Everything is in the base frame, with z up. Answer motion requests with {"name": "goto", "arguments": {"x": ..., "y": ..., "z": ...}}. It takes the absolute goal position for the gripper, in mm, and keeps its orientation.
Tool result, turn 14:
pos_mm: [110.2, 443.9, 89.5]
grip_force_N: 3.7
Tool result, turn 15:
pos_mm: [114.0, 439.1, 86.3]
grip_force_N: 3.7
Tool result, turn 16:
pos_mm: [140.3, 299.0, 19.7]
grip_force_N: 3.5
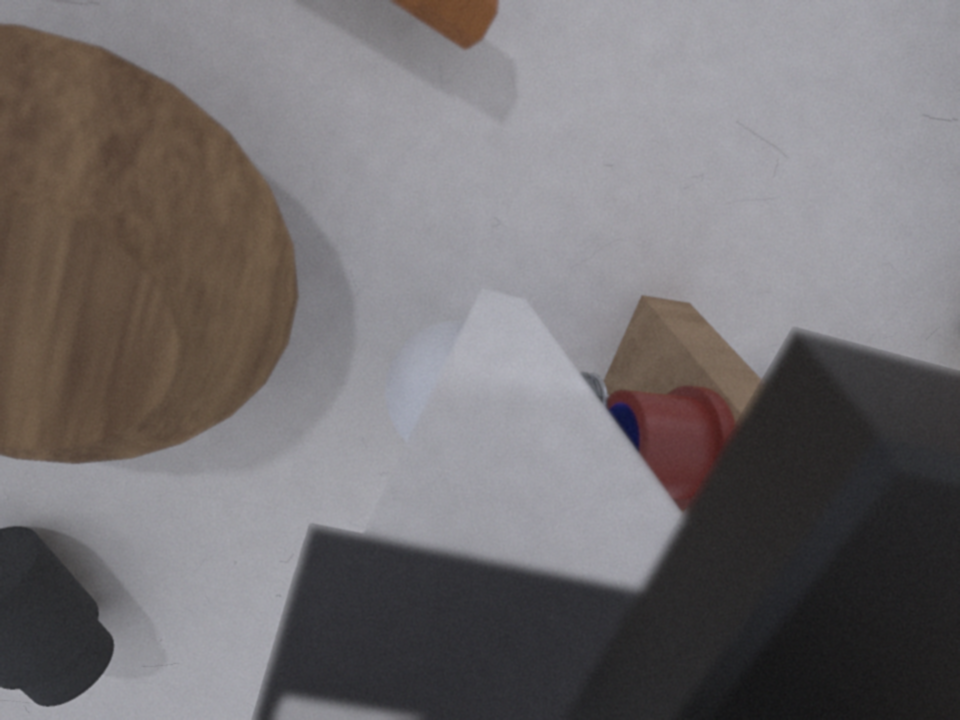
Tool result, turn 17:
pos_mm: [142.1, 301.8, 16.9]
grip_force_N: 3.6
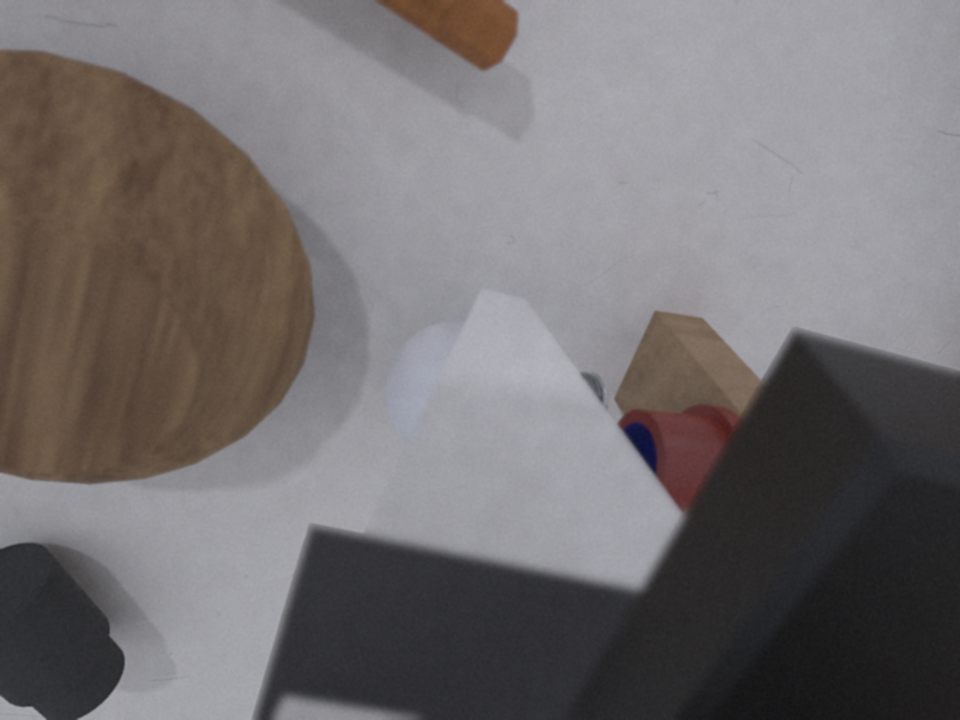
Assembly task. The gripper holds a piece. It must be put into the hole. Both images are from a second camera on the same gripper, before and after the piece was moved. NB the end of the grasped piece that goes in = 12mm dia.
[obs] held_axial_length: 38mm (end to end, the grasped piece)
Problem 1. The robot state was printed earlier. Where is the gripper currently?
[142.1, 301.8, 16.9]

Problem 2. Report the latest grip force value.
3.6 N

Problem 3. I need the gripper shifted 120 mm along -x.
{"name": "goto", "arguments": {"x": 22.1, "y": 301.8, "z": 16.9}}
